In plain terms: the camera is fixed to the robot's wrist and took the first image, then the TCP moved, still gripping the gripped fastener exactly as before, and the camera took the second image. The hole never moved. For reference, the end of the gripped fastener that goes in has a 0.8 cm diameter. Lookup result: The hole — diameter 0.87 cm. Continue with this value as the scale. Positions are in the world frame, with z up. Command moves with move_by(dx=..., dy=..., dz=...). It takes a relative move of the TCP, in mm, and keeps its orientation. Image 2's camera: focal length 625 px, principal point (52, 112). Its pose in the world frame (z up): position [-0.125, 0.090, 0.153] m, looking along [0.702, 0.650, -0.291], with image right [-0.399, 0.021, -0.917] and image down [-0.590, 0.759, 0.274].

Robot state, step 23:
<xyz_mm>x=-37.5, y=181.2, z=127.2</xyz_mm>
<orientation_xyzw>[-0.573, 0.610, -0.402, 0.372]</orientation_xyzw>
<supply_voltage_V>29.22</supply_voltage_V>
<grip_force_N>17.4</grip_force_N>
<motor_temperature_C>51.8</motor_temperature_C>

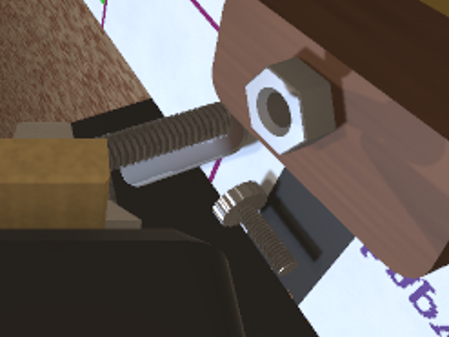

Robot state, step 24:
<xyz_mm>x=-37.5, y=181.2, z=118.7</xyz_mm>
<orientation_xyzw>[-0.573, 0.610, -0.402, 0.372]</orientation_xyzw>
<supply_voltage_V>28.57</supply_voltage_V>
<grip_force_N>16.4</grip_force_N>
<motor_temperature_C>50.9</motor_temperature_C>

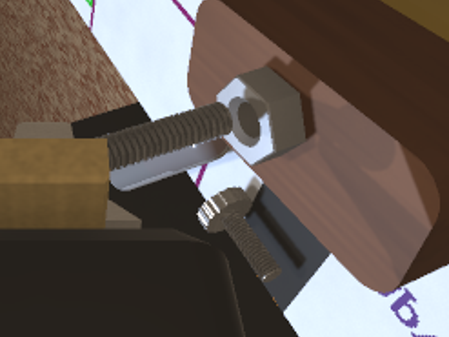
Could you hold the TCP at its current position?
move_by(dx=0.0, dy=0.0, dz=0.0)

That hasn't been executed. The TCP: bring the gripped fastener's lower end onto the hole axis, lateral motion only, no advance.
move_by(dx=0.3, dy=3.8, dz=0.0)

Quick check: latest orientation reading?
[-0.573, 0.610, -0.402, 0.372]

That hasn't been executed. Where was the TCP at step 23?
x=-37.5, y=181.2, z=127.2
